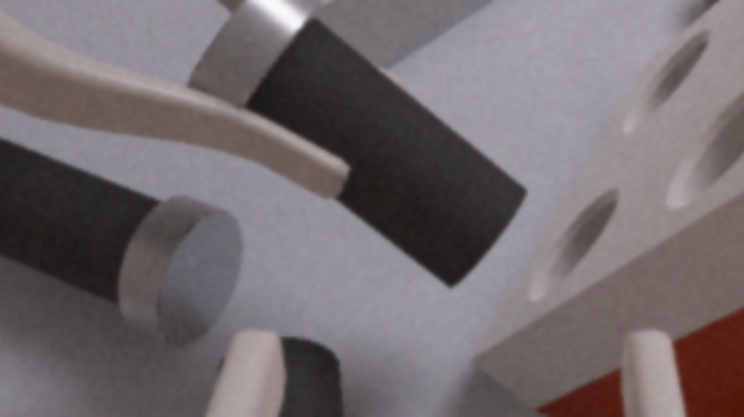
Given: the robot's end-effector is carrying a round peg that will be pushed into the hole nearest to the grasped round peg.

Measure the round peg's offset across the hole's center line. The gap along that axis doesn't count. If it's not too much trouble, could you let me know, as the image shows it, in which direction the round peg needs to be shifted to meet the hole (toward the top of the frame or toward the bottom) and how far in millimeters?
Toward the top of the frame, 11 mm
